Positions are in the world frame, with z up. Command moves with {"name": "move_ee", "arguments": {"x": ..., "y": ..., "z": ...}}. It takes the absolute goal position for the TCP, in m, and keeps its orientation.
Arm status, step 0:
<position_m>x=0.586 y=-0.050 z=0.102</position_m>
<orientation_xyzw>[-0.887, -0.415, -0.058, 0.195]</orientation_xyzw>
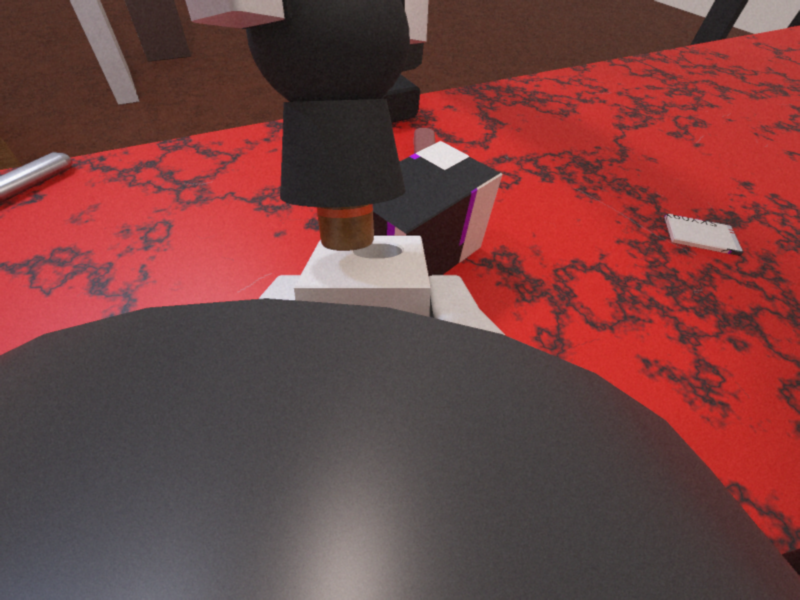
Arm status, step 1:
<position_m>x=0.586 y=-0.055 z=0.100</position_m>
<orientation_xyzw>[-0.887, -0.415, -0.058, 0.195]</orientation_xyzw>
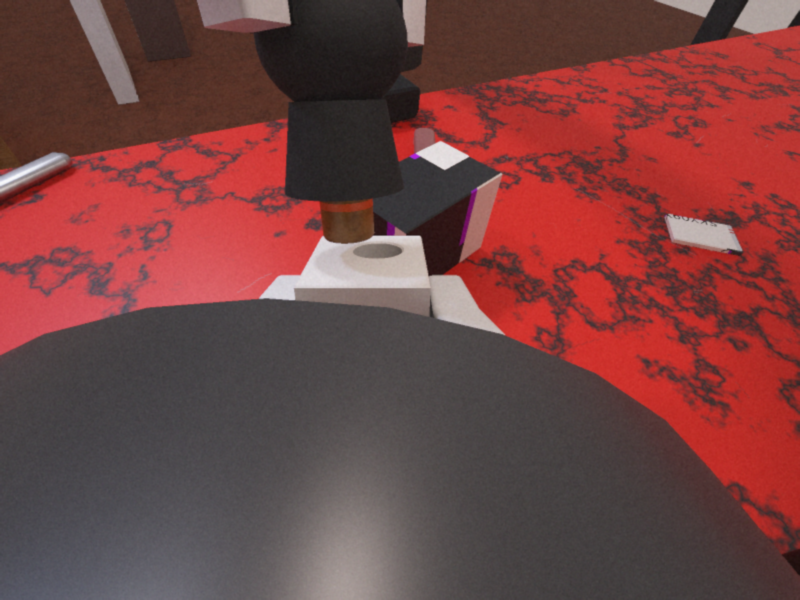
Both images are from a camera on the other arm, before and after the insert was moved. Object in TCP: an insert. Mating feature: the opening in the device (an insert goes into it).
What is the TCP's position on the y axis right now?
-0.055
